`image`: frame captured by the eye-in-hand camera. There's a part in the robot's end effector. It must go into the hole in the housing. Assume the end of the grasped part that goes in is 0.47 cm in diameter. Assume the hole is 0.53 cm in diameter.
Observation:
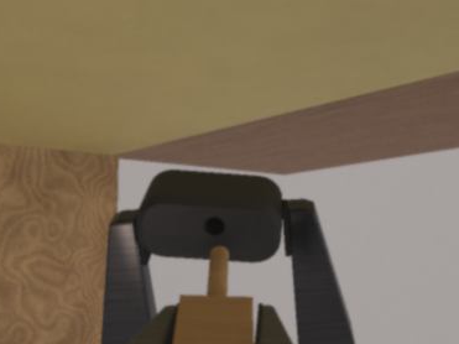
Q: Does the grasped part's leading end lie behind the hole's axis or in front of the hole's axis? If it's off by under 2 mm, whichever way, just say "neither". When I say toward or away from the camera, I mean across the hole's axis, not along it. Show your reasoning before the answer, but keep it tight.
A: Tip at (219,254), hole at (214,226)
Gap along the axis ≈ 2.8 mm
Pushed straight in, it lands at (220,248)
Its miss has a component of 20.6 px away from the viewer
Scale that way ≈ 3.46 px/mm
Offset = 20.6 / 3.46 = 6.0 mm
Final answer: Behind
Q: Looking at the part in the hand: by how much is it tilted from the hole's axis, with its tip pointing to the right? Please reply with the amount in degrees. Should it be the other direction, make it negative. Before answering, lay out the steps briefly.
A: Tip at (219,254)
30 mm back along its center line: (214,326)
If it were straight, that would be at (206,327)
The difference has a component of 8.4 px to the right
At about 4.75 px/mm, that's 8.4 / 4.75 = 1.8 mm
Its tail end leans asin(1.8 / 30) = 3° that way, so its tip points to the left
Final answer: -3
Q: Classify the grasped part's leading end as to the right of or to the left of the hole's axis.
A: Right
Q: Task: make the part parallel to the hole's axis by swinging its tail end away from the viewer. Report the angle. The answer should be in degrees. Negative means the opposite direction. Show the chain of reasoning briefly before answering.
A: If it were straight, the part would be seen about 31° from end-on
It's seen about 30° from end-on
Its tail end leans 31 - 30 = 1° toward the viewer, so its tip points away from the viewer
Final answer: 1
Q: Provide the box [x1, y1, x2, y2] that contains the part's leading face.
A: [210, 245, 228, 262]
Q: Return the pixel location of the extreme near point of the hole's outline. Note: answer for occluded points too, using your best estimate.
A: (216,217)
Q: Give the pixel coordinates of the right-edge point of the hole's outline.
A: (224,228)
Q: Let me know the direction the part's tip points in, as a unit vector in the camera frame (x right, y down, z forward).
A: [-0.08, -0.35, 0.93]
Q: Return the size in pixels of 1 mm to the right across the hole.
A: 4.0
